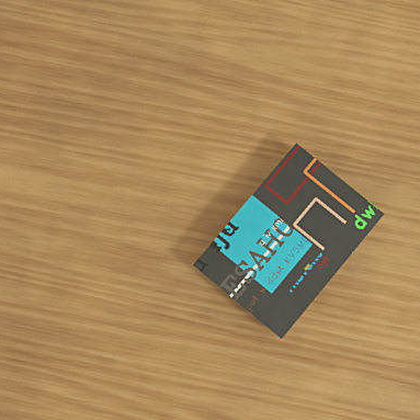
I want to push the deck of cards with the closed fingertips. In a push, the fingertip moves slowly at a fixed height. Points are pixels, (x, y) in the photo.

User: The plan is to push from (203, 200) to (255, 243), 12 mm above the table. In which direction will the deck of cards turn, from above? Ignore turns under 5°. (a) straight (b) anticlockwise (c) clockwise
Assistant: b
